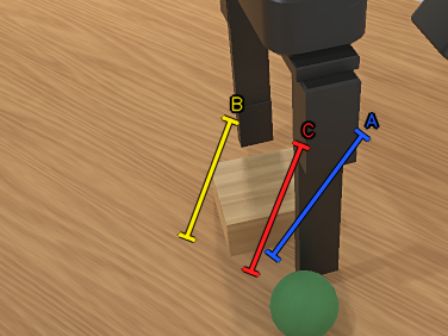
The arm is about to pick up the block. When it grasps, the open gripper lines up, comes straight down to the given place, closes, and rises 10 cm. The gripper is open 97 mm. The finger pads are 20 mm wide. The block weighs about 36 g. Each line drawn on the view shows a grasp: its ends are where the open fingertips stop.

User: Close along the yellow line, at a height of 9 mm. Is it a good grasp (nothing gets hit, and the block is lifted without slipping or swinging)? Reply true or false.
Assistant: false
